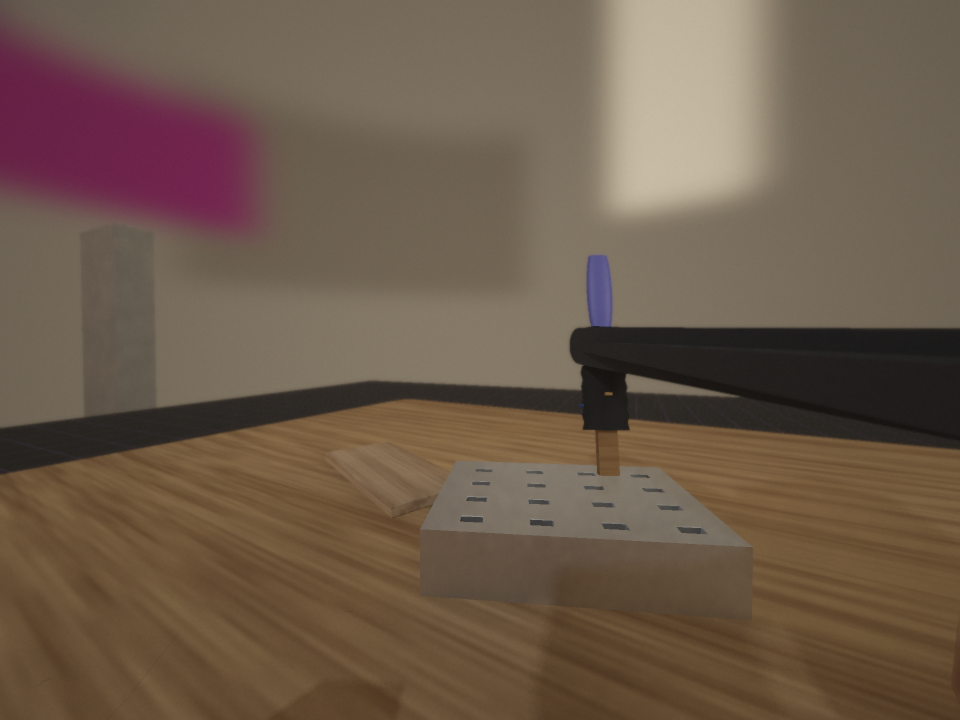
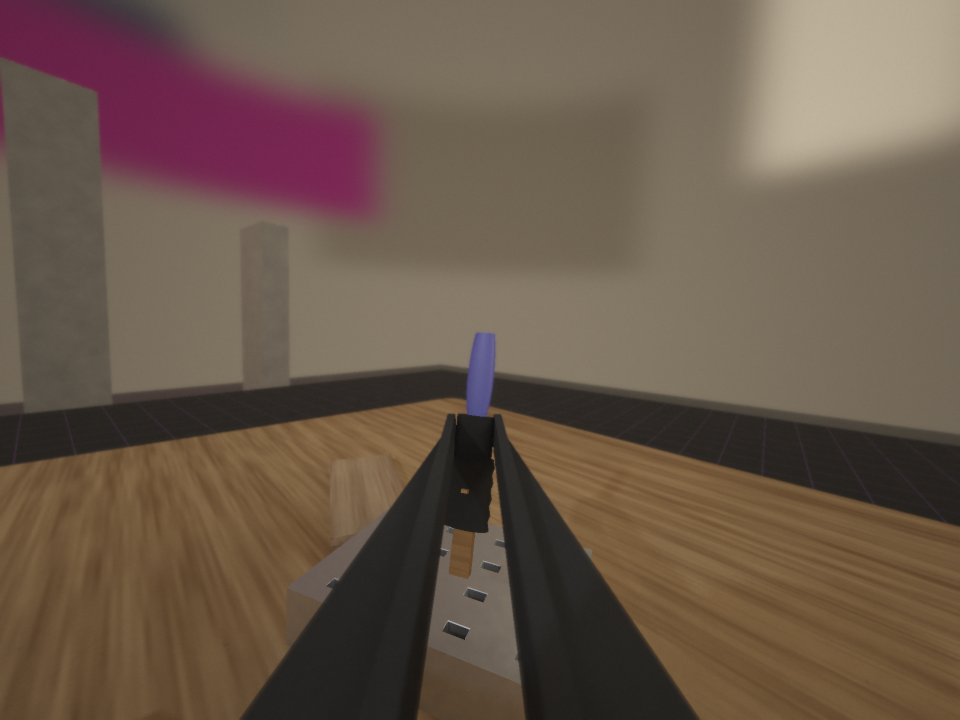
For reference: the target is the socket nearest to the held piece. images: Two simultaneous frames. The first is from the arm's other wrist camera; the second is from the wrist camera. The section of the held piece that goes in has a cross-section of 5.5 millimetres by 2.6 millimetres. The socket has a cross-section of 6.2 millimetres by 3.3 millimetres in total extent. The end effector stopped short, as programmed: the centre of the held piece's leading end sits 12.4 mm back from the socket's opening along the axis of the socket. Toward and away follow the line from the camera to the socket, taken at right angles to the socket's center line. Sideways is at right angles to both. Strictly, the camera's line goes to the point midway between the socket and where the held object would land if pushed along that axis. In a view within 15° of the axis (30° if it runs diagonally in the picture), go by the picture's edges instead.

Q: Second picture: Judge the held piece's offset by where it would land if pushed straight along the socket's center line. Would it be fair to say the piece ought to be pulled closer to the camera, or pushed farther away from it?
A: pulled
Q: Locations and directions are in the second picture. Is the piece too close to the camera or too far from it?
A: Too far
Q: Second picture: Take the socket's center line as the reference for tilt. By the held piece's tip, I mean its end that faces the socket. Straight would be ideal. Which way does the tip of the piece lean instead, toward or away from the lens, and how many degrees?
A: Toward the lens, 11°
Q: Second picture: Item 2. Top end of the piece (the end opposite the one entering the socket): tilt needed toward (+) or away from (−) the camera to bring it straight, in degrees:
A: 11°
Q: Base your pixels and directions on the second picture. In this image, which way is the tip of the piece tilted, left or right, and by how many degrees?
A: Left, 5 degrees
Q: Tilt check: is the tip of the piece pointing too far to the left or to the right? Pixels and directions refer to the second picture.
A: left
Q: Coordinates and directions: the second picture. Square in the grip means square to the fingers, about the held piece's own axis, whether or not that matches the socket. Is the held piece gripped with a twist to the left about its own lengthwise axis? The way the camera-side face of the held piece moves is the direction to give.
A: yes
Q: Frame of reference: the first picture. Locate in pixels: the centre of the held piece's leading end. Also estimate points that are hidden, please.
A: [608, 475]
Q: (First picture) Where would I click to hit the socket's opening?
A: [615, 526]
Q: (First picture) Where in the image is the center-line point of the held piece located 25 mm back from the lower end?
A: [603, 385]
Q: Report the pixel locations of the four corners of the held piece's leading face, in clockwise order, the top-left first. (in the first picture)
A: [597, 474], [616, 474], [620, 476], [599, 475]
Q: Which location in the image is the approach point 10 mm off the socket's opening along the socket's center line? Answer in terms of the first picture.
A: [615, 489]
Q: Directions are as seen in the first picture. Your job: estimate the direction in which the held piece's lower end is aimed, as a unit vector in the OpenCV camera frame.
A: [-0.02, 0.98, -0.19]
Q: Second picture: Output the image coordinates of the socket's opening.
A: [455, 629]
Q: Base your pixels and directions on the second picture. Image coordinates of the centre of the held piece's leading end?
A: [459, 574]
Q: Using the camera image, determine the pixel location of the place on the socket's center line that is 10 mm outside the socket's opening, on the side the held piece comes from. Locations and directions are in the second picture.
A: [457, 593]
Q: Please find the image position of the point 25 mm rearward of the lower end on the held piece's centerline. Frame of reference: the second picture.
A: [469, 477]
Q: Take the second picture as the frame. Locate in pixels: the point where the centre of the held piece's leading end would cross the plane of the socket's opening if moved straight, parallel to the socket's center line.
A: [458, 618]
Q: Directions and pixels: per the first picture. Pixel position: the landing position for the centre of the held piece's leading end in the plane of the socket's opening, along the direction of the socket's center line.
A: [608, 519]
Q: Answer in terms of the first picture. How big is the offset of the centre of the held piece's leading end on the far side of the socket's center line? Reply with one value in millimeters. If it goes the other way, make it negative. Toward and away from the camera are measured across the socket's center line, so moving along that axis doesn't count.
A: 3.2
